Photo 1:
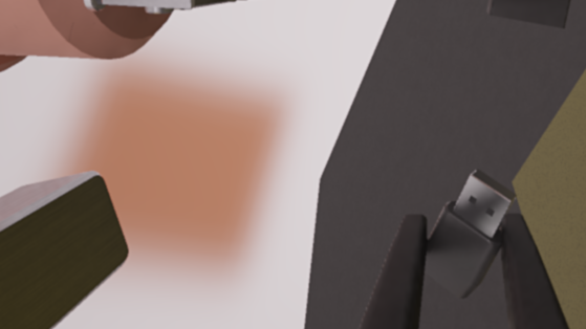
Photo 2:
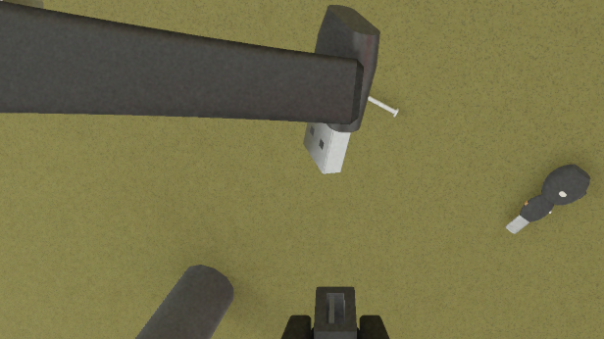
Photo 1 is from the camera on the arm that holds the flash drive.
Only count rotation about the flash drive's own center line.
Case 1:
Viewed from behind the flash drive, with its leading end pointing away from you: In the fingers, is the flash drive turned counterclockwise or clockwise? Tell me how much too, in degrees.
28° counterclockwise
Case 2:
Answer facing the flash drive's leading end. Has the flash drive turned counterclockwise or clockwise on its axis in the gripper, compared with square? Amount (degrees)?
28° clockwise
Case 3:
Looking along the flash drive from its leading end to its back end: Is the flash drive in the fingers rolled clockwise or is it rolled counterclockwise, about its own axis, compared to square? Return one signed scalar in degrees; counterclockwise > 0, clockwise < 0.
-28
